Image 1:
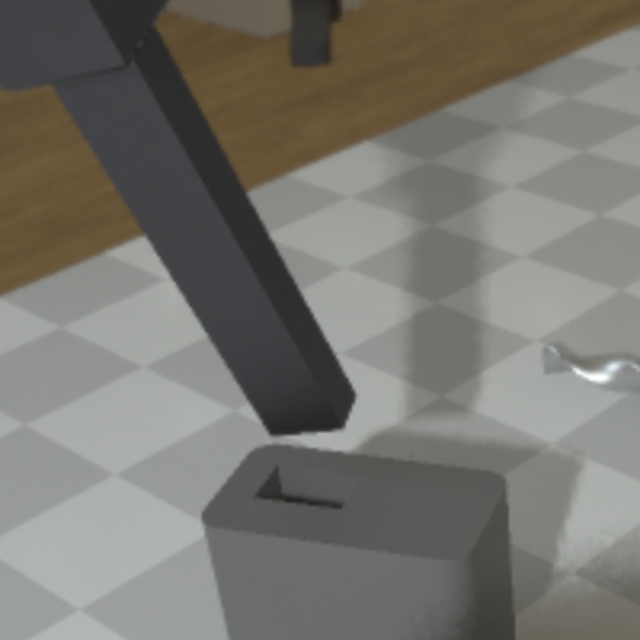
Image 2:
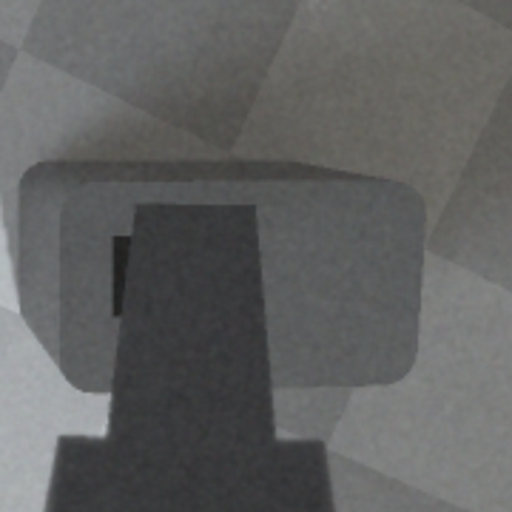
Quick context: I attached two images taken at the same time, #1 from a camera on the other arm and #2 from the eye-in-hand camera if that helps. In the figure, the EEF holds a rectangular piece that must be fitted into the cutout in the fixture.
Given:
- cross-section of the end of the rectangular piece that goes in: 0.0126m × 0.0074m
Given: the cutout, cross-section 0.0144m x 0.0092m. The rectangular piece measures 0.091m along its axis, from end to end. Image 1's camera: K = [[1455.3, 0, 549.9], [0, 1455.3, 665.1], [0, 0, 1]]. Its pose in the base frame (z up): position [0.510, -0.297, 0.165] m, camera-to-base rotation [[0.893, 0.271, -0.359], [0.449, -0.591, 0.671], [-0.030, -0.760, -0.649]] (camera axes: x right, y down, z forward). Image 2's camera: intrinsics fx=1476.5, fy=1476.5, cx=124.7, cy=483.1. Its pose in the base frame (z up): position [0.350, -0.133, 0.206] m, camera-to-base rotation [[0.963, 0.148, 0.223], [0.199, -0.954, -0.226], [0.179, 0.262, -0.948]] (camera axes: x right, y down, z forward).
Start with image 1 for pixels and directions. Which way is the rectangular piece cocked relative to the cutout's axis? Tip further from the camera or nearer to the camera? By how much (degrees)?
7° further
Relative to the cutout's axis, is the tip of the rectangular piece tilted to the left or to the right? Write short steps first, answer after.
Tip at (316, 419)
50 mm back along its center line: (149, 134)
If it were straight, that would be at (264, 85)
The difference has a component of 120.7 px to the left
At about 7.9 px/mm, that's 120.7 / 7.9 = 15.3 mm
Its rear end leans asin(15.3 / 50) = 18° that way, so its tip points to the right
So: right
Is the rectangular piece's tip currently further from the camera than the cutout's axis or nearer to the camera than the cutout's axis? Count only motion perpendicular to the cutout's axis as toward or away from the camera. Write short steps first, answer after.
Image 1: tip at (316, 419), cutout at (308, 486)
Image 2: tip at (194, 235), cutout at (174, 276)
Let g be the gap along the axis, d the offset away from image 1's camera, and s the offset to the right in image 1
s ≈ 2.7 mm
In image 1 it looks 9.9 mm out along the axis: 0.84 g + 0.54 d = 9.9
In image 2 it looks -0.4 mm out along the axis: 0.25 g - 0.83 d + 0.51 s = -0.4
Solving: g = 8.7 mm, d = 4.8 mm
So: further
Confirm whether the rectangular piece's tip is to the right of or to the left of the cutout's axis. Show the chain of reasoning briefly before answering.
Tip at (316, 419), cutout at (308, 486)
Gap along the axis ≈ 8.7 mm
Pushed straight in, it lands at (323, 468)
Its miss has a component of 17.7 px to the right
Scale that way ≈ 6.51 px/mm
Offset = 17.7 / 6.51 = 2.7 mm
So: right
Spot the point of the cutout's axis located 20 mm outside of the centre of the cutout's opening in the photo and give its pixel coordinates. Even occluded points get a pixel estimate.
(289, 370)
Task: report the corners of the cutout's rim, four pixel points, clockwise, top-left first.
(277, 465), (363, 476), (341, 509), (253, 497)
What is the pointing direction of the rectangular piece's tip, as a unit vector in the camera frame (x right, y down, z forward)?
[0.30, 0.60, 0.74]
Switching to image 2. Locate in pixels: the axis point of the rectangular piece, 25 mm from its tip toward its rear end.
(192, 328)
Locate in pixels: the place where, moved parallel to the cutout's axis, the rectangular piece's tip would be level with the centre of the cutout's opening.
(177, 227)
